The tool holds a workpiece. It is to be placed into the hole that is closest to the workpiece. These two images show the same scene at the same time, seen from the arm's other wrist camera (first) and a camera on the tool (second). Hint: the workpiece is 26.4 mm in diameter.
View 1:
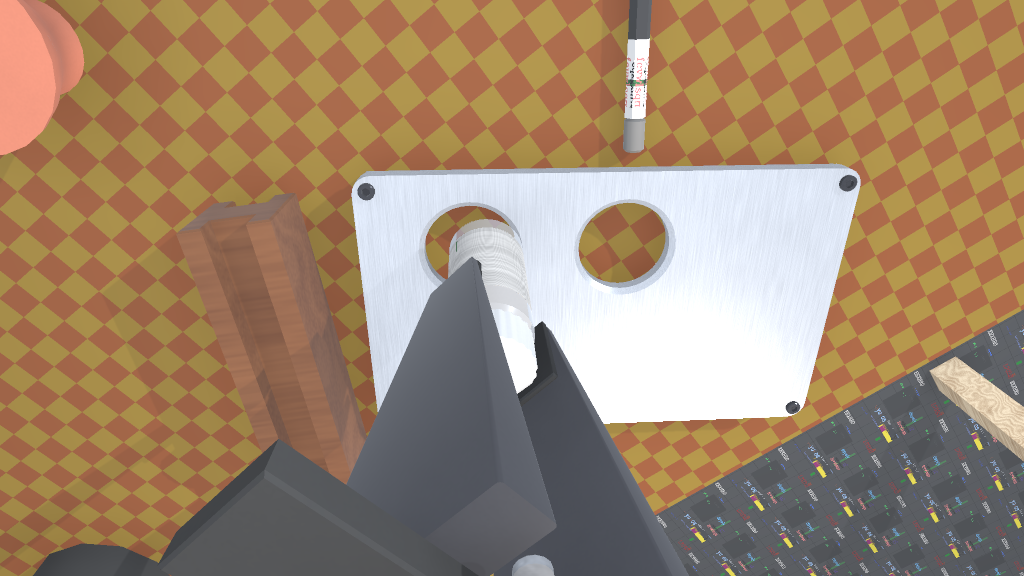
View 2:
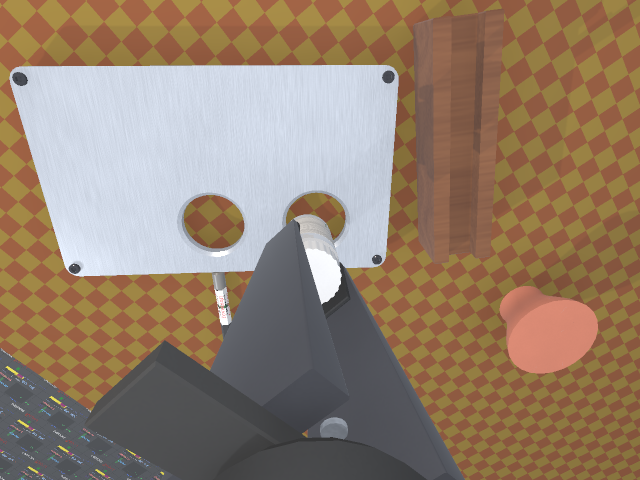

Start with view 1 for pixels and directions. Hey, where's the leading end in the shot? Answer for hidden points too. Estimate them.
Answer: [485, 248]

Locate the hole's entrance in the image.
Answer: [470, 252]

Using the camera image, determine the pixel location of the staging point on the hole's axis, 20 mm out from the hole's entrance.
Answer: [470, 273]

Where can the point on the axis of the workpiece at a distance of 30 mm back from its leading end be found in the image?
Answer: [488, 296]

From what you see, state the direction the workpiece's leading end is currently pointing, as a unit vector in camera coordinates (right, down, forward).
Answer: [-0.06, -0.57, 0.82]

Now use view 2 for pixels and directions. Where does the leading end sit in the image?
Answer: [307, 236]

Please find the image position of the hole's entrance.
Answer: [316, 223]

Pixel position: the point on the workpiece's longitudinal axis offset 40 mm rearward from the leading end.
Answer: [309, 258]

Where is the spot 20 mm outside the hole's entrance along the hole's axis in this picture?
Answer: [318, 237]

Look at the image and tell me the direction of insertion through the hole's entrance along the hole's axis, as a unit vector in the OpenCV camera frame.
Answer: [-0.06, -0.41, 0.91]

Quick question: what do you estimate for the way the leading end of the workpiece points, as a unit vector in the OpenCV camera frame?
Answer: [-0.05, -0.26, 0.96]

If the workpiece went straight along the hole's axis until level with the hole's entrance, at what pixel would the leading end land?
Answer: [306, 230]

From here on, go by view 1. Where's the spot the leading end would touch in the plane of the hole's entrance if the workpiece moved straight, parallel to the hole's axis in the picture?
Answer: [485, 240]

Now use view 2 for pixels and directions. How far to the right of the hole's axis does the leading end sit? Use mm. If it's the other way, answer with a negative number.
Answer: -6

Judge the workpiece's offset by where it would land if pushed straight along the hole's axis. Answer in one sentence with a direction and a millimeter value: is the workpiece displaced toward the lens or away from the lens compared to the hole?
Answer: It is displaced 4 mm away from the lens.

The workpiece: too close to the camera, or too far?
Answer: Too far

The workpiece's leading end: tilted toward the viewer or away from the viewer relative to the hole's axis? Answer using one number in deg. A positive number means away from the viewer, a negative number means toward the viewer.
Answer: 9

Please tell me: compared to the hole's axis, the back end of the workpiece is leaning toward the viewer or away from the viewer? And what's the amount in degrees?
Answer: toward, 9 deg

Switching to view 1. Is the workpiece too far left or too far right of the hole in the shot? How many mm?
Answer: Right, 6 mm
